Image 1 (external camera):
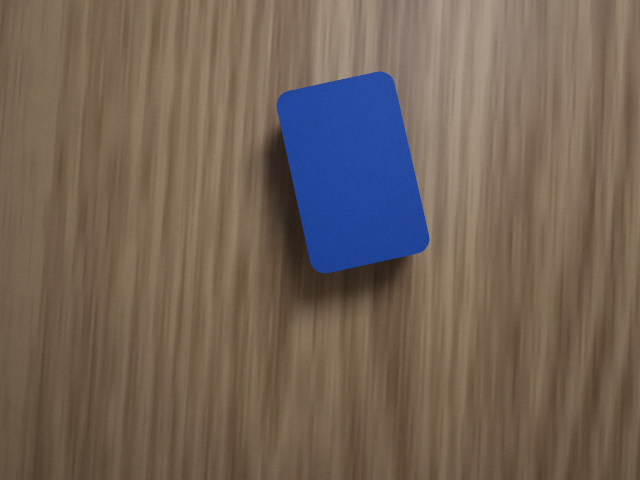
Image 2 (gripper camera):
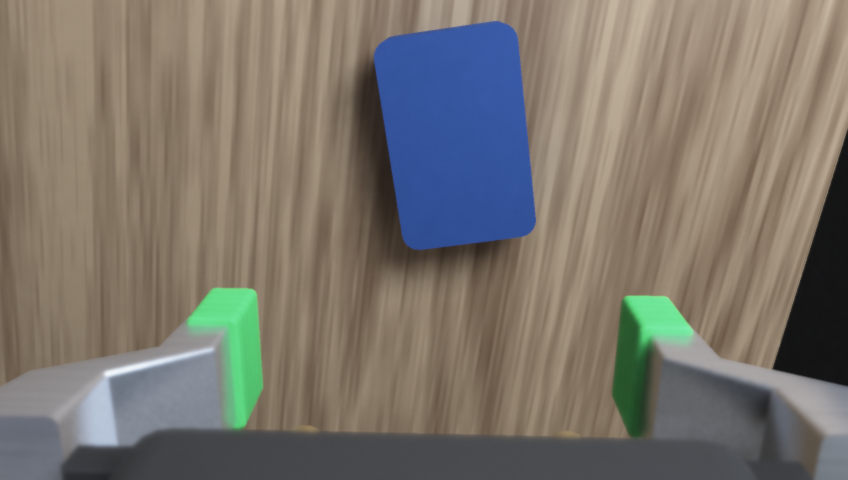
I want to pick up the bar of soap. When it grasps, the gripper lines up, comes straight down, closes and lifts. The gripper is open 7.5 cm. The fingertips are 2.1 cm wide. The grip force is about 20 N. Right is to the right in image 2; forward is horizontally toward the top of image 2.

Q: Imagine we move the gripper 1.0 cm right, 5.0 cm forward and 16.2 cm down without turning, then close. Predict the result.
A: It's held firmly, and lifts cleanly.
